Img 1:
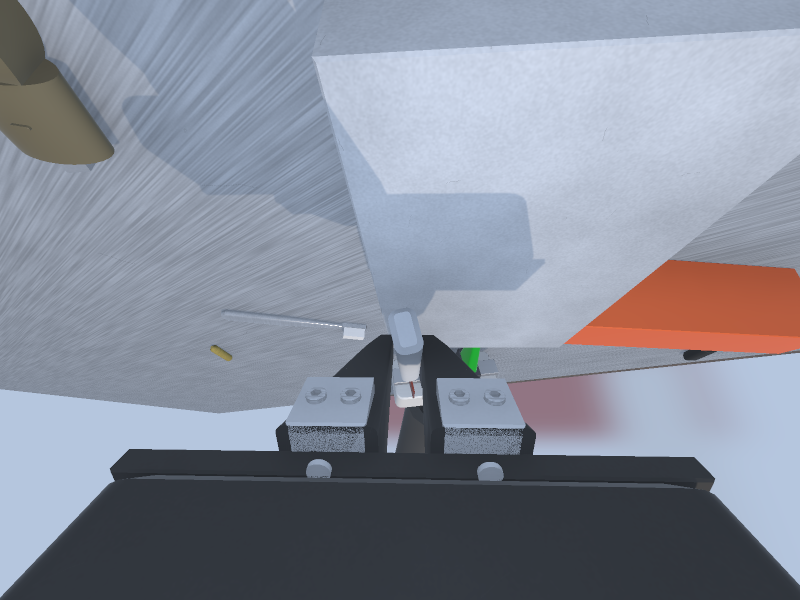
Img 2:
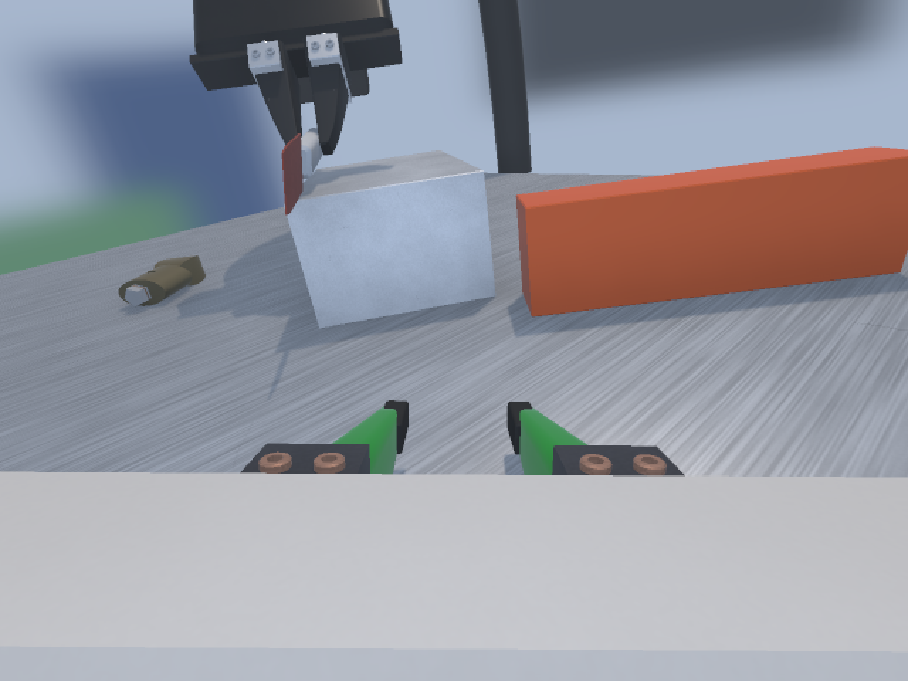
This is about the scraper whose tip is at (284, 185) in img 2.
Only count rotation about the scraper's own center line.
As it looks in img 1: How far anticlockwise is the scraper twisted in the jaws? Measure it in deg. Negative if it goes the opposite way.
14

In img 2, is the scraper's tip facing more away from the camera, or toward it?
toward
